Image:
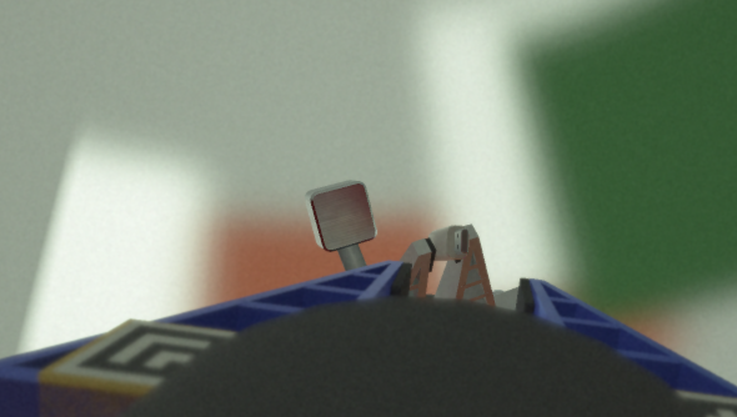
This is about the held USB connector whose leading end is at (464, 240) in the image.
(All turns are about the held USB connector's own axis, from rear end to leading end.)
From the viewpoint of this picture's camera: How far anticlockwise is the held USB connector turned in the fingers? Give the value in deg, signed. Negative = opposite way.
-19
